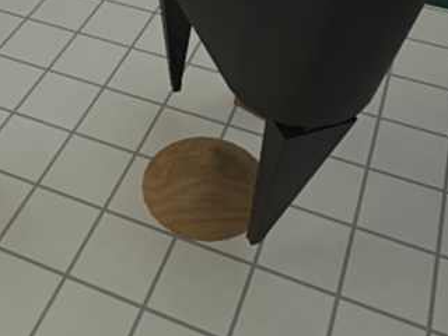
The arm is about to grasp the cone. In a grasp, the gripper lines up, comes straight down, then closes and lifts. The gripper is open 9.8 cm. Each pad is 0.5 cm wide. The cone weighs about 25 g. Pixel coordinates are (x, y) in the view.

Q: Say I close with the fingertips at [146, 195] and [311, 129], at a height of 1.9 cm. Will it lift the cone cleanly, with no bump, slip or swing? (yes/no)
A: no
